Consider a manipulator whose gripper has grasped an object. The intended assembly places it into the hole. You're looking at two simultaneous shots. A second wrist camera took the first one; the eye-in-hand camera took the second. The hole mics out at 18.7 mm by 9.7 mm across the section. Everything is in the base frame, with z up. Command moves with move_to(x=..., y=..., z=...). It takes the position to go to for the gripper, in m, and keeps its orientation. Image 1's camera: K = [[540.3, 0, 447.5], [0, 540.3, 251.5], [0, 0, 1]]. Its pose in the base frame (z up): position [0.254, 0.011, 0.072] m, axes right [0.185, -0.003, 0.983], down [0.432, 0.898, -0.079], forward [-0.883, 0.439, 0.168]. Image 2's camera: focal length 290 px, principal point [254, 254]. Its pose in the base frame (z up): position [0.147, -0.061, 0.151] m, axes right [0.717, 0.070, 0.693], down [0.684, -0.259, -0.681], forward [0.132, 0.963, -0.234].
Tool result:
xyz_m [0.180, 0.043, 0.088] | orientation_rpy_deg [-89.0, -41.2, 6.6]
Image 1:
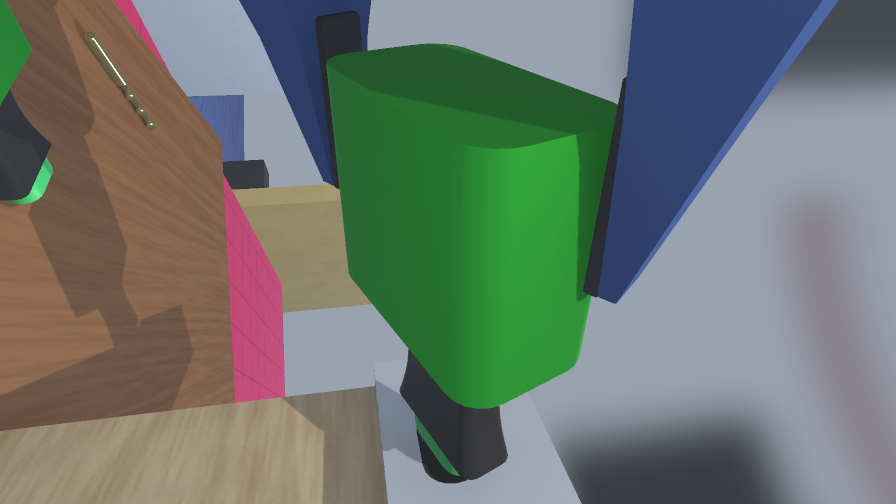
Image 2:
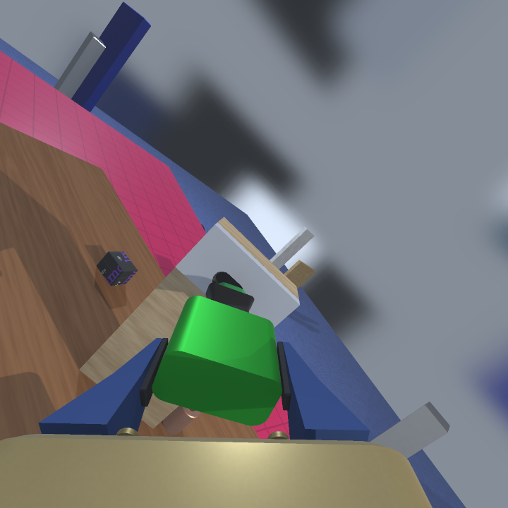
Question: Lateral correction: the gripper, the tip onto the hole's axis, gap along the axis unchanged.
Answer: move_to(x=0.177, y=0.043, z=0.088)

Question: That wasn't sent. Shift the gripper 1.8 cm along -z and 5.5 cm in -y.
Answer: move_to(x=0.180, y=-0.012, z=0.070)
